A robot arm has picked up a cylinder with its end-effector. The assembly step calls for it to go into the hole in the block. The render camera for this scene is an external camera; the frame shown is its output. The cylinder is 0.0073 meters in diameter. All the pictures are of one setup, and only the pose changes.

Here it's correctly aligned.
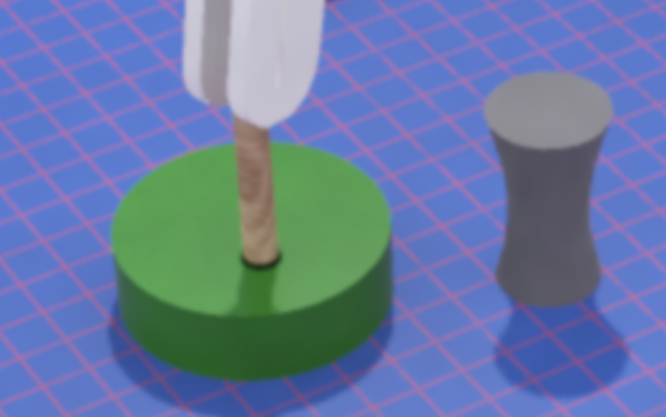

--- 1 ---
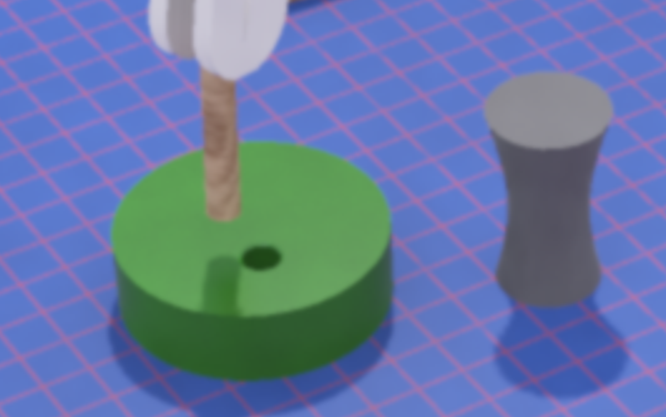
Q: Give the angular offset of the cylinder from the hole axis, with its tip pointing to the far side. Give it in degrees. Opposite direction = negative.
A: -2
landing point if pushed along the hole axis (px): (227, 248)

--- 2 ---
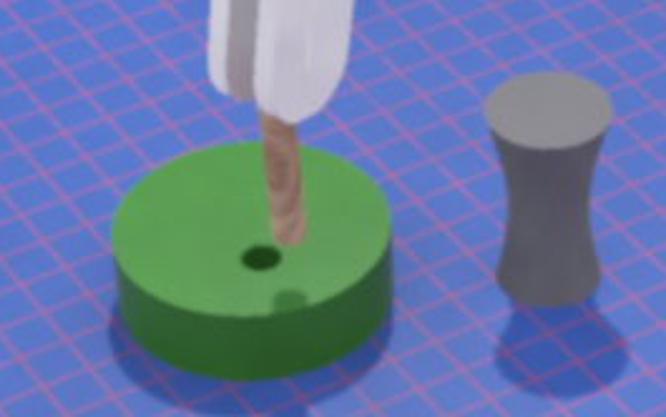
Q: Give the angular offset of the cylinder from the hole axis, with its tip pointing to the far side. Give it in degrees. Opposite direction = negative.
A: +7
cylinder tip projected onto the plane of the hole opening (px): (292, 277)

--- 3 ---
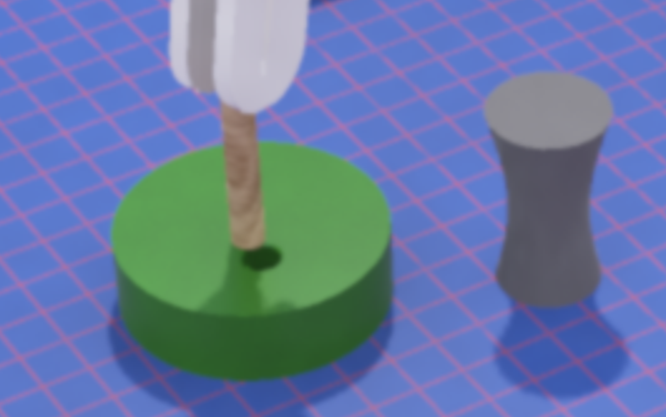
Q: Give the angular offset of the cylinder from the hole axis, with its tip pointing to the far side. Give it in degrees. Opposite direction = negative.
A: 0
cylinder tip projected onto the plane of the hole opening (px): (248, 241)

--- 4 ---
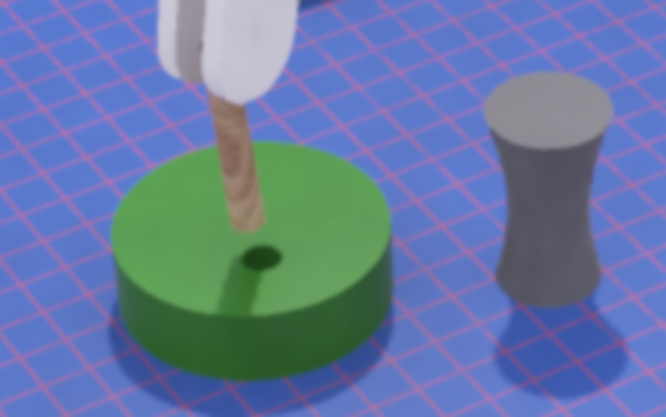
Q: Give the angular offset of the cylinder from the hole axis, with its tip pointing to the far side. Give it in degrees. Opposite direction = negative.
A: +4
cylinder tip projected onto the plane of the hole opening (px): (250, 249)

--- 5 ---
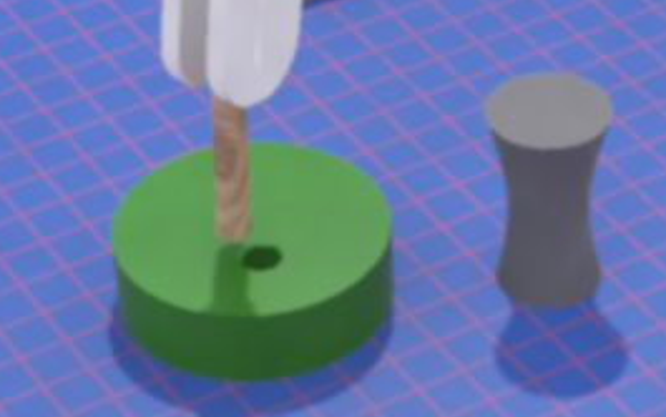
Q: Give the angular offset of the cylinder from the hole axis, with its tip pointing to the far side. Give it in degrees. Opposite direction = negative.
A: +1
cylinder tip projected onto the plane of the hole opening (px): (235, 245)

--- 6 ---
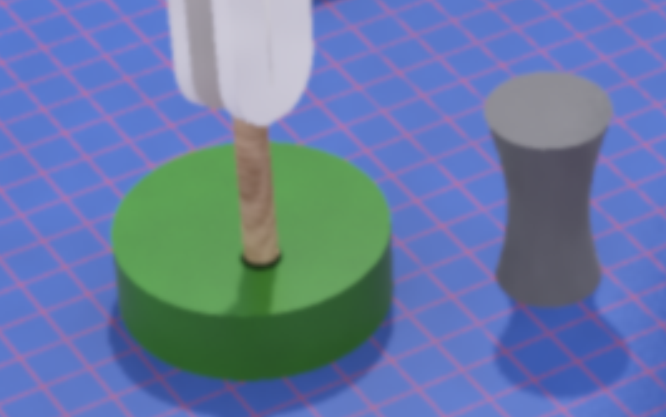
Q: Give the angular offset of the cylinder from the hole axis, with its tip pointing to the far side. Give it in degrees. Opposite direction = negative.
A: -1
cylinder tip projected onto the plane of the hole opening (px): (261, 256)
